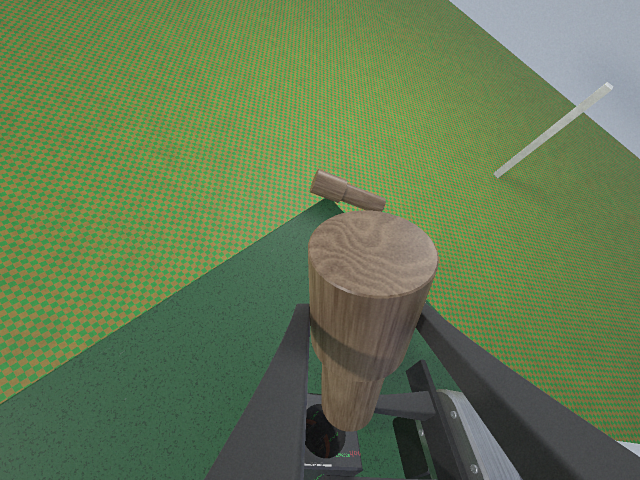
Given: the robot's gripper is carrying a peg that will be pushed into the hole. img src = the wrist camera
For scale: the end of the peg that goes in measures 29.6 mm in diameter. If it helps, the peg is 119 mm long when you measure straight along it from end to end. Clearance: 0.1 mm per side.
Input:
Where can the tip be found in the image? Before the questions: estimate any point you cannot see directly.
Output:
(347, 403)
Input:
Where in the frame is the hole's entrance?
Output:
(323, 429)
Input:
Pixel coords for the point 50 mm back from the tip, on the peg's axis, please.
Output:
(354, 359)
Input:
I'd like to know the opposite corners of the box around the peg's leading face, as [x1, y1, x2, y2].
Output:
[324, 380, 370, 428]
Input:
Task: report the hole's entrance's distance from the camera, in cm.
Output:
21.5 cm
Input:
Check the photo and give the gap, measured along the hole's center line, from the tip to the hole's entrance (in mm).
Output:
29.6 mm
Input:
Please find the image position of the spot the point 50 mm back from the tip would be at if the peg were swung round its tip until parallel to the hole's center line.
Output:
(391, 359)
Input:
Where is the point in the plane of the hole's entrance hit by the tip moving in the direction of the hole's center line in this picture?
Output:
(327, 422)
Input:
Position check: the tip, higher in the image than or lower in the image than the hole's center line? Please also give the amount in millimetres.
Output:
Higher, 4.2 mm
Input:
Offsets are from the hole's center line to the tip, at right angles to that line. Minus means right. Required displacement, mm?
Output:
3.2 mm
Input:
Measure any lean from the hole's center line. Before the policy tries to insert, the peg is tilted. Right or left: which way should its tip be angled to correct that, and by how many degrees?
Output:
Left, 21 degrees
